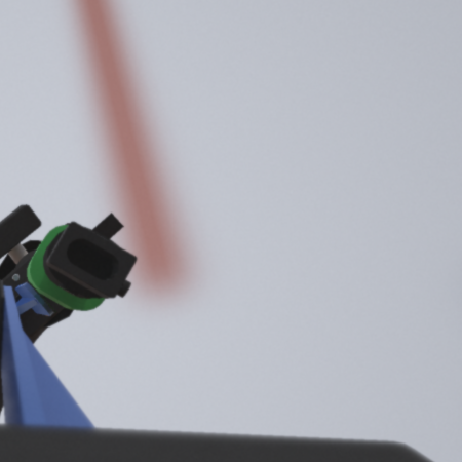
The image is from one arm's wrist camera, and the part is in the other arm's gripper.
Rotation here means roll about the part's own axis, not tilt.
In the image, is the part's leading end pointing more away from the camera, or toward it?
Toward

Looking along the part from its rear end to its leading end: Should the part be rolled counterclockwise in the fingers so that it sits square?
Yes
